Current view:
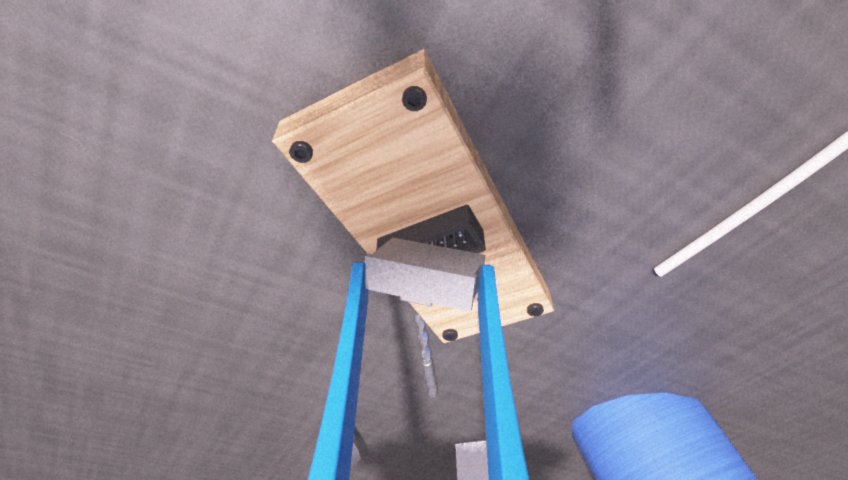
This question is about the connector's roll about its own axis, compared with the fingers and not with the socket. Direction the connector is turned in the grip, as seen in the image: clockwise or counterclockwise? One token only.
clockwise
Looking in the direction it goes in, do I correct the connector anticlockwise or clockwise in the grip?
anticlockwise
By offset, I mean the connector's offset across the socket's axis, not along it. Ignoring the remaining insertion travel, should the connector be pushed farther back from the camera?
Yes.
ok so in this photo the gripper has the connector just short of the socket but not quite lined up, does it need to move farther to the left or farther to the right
farther to the left
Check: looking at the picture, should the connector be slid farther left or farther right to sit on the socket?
Farther left
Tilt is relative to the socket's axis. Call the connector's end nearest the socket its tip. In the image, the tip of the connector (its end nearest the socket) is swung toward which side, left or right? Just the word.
right
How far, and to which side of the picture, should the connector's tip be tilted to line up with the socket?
17.1° to the left
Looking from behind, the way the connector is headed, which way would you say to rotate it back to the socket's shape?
Counterclockwise.
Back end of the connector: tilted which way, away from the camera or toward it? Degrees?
Toward the camera, 27.2°
